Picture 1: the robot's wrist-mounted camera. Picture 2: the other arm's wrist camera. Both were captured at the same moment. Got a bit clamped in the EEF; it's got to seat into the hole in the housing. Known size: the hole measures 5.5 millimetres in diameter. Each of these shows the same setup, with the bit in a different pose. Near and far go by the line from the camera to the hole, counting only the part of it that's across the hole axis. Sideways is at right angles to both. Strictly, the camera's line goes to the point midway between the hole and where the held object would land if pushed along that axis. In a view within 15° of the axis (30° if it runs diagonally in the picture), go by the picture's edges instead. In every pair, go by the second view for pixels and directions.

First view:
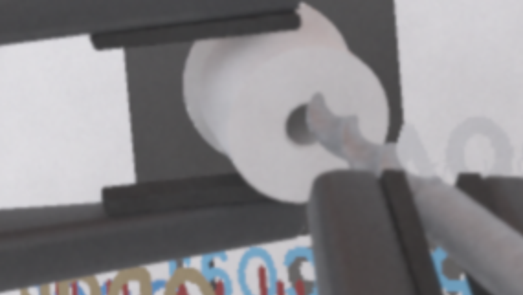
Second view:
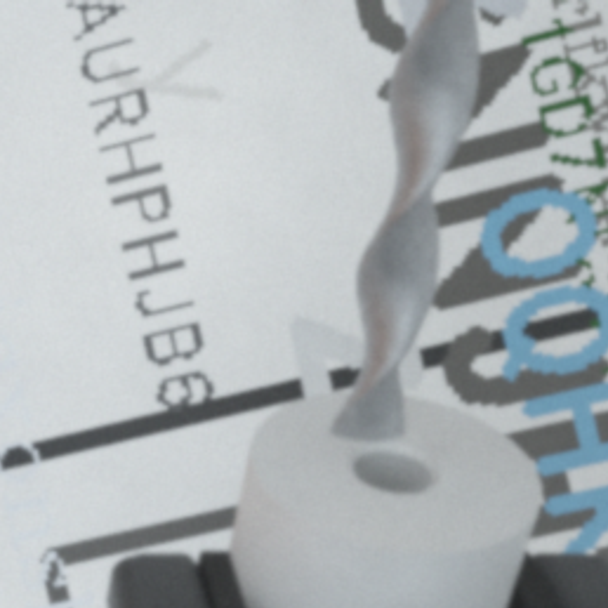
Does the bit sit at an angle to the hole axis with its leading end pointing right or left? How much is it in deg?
Right, 3 degrees
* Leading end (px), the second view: (366, 432)
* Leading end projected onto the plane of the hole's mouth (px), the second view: (358, 464)

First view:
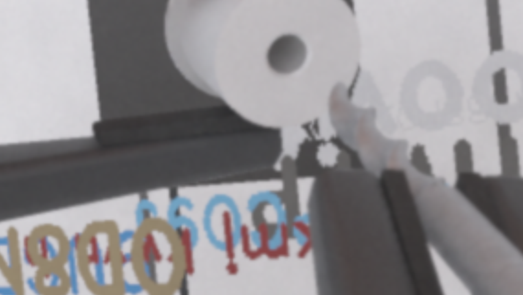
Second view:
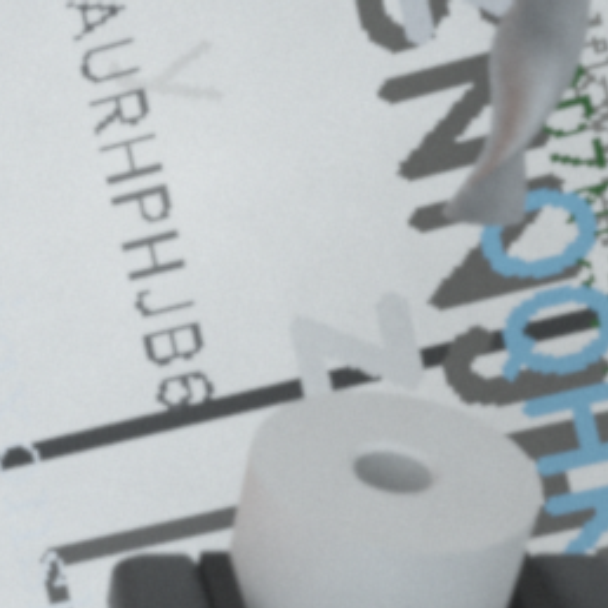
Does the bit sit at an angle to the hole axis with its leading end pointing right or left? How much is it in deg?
Left, 2 degrees
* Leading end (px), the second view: (482, 215)
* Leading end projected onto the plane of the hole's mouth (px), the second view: (411, 468)

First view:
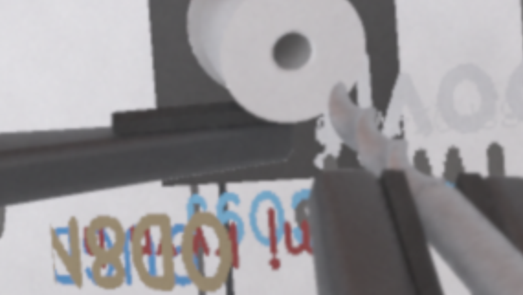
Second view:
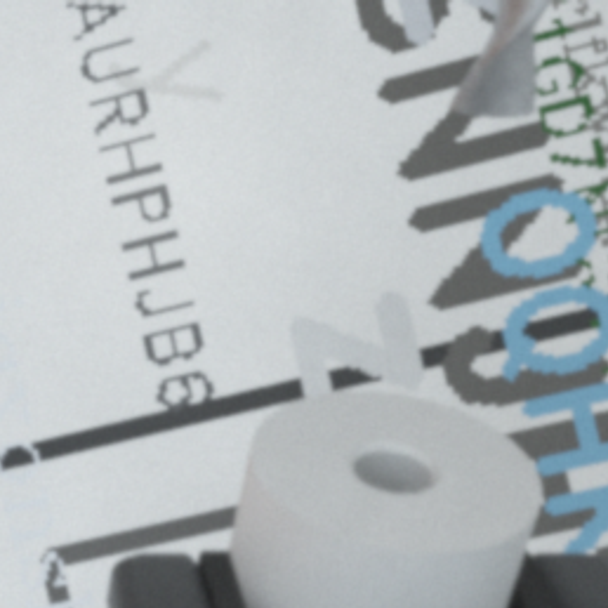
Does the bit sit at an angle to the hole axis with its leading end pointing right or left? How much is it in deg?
0 degrees
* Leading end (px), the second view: (491, 109)
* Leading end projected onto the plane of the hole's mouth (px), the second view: (394, 467)
